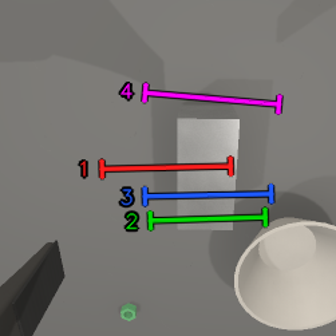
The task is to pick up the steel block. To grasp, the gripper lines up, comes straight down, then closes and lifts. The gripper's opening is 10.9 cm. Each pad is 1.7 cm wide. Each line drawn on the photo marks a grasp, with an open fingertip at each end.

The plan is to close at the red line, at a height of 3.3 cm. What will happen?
A finger hits the steel block on the way in.
